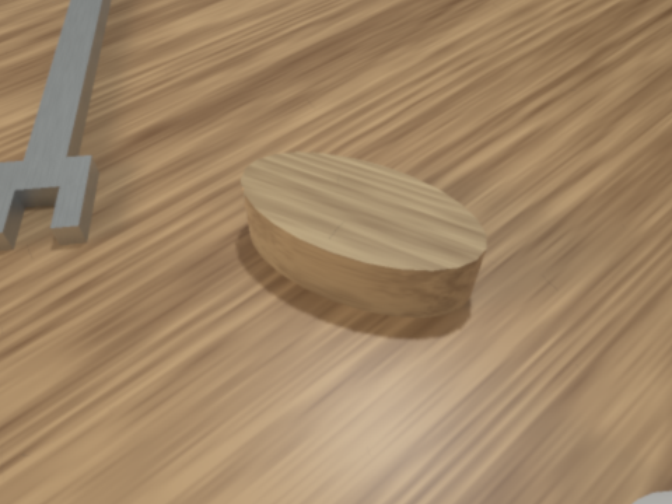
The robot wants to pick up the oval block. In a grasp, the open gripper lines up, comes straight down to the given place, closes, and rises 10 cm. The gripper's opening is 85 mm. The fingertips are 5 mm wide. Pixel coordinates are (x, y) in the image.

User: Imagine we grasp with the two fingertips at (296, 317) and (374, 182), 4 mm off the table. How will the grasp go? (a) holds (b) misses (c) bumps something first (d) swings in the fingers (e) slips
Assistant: a
